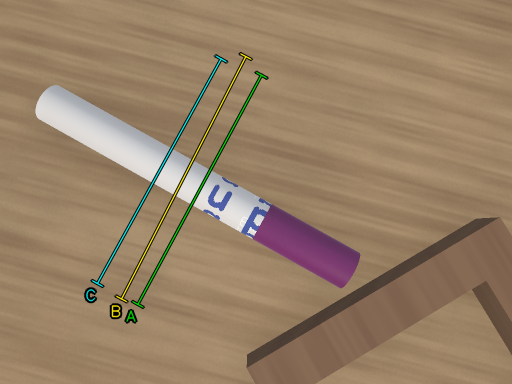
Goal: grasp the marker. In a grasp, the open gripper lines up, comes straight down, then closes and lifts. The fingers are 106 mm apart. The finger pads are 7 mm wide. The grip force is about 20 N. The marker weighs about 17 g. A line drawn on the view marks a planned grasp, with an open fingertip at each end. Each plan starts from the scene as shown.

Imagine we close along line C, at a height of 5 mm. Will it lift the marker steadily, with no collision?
Yes

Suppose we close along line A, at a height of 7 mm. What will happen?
It's held firmly, and lifts cleanly.

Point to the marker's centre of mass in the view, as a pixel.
(198, 185)
